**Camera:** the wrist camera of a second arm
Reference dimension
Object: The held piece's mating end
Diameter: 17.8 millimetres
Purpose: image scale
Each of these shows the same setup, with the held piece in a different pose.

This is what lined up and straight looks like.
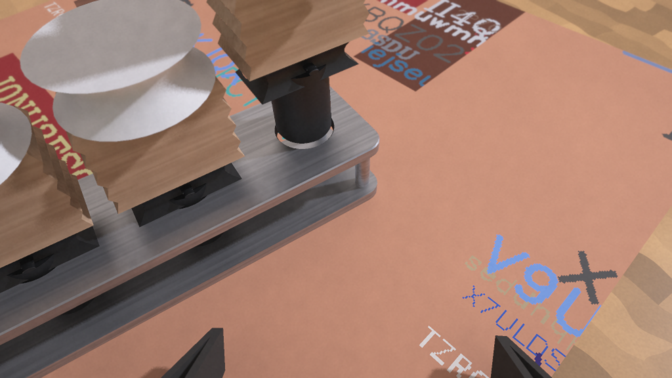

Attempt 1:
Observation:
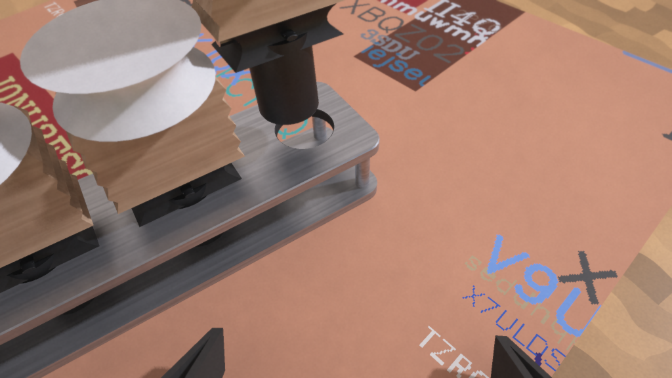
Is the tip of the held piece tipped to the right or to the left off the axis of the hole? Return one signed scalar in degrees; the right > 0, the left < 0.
1
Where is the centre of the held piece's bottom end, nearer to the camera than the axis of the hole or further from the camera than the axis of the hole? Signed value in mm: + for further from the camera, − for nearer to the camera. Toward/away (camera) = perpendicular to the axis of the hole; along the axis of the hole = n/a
-3.0
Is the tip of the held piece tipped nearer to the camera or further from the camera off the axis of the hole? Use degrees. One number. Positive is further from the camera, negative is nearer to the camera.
-5
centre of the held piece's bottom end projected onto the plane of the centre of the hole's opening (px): (293, 135)
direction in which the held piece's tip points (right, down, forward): [0.07, 0.69, 0.72]
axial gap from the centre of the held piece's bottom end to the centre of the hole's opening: 11.6 mm

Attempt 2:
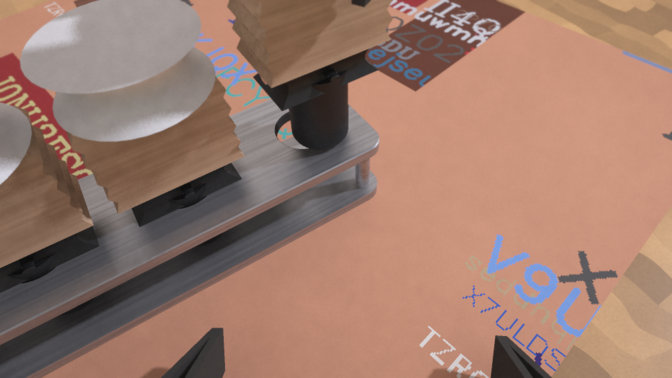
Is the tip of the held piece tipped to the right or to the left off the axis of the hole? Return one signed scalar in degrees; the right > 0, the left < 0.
-1
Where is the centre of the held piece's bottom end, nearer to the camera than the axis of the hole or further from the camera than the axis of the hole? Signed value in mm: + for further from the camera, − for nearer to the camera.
-3.5
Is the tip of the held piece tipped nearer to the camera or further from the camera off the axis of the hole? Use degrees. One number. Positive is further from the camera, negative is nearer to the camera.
0
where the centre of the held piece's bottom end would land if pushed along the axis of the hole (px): (320, 133)
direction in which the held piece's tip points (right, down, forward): [0.03, 0.63, 0.78]
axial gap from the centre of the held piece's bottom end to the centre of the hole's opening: 1.3 mm

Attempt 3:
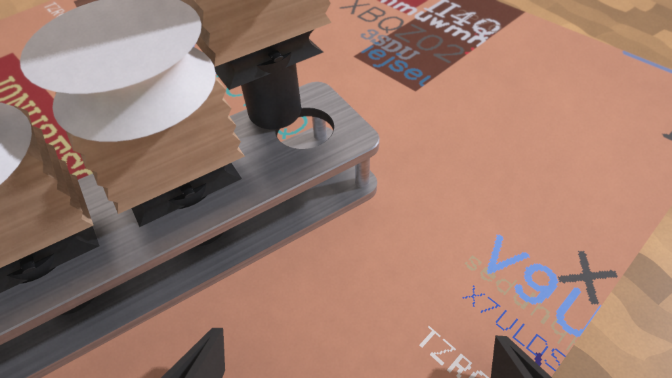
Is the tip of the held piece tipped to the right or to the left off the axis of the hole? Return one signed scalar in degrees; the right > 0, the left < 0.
0
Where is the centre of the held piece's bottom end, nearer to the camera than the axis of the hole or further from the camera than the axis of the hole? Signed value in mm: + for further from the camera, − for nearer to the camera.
9.2
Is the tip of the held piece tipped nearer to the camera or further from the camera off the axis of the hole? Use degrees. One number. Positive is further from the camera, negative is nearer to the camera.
0
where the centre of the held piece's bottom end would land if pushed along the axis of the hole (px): (275, 112)
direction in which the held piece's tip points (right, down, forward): [0.04, 0.63, 0.78]
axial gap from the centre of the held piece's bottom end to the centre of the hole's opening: 0.2 mm

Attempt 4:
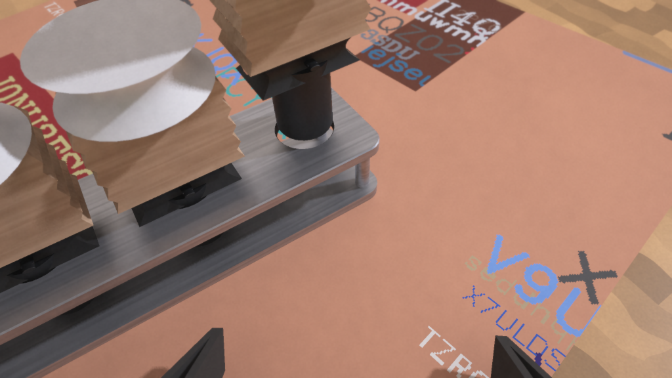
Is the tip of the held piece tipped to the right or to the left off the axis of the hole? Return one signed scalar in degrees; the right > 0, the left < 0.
0
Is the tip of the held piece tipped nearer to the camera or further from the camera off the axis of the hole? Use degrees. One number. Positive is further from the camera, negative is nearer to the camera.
0
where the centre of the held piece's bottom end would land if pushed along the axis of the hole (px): (305, 127)
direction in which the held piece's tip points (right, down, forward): [0.04, 0.63, 0.78]
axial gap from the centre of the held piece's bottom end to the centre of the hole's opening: 2.4 mm

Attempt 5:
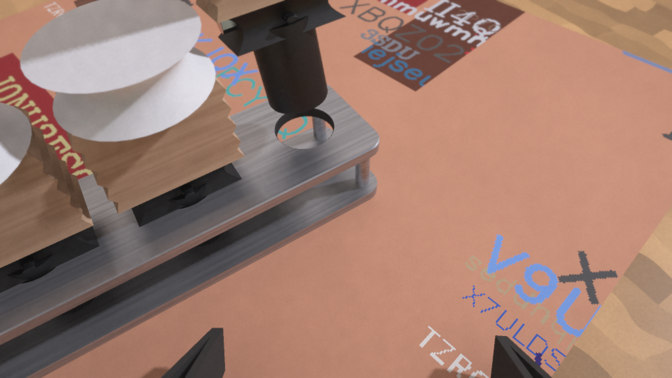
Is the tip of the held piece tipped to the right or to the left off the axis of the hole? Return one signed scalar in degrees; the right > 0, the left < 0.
6
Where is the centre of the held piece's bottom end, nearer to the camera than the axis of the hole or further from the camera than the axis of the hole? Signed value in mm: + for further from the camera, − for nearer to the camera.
-1.7
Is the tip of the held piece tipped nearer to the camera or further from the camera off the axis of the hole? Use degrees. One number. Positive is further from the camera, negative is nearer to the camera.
-11
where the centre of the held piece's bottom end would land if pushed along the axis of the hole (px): (303, 131)
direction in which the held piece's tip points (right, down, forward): [0.16, 0.74, 0.65]
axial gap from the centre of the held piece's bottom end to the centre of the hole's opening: 13.3 mm

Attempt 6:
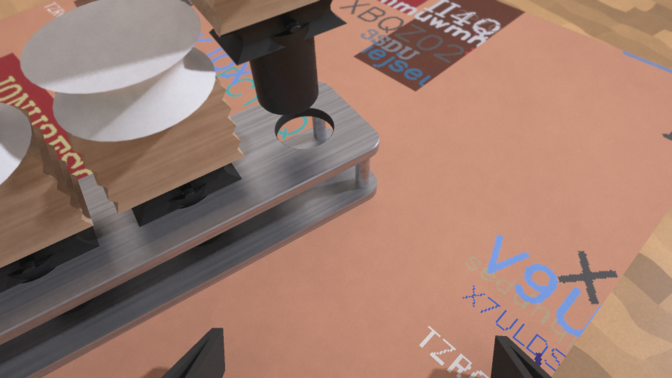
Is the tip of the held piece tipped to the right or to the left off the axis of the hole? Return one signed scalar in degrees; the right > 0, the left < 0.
0
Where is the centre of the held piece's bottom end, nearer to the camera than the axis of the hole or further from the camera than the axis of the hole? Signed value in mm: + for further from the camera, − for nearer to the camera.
-2.8
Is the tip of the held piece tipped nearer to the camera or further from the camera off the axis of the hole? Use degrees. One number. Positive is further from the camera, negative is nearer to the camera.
0
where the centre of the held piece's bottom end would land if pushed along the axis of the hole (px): (294, 134)
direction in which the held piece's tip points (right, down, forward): [0.04, 0.63, 0.78]
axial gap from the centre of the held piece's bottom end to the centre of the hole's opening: 15.6 mm

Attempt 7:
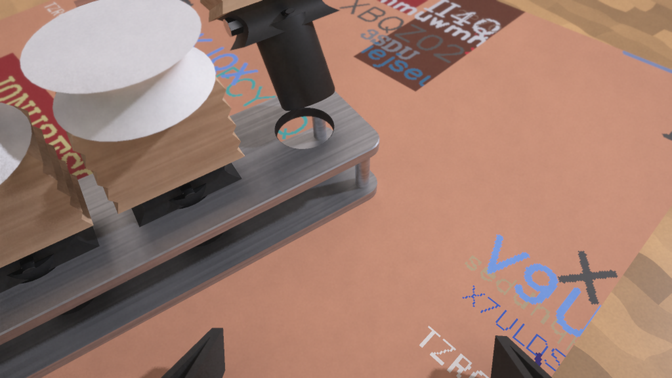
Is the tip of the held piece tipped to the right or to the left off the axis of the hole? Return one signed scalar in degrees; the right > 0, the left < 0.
14
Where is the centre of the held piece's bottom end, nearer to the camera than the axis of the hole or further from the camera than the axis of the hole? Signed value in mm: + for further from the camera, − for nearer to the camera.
3.4
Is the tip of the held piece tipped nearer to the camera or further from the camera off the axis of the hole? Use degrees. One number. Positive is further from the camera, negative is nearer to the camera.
-29
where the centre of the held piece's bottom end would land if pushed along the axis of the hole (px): (311, 119)
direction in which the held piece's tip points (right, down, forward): [0.32, 0.87, 0.38]
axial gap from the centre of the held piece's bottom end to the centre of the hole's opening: 8.0 mm
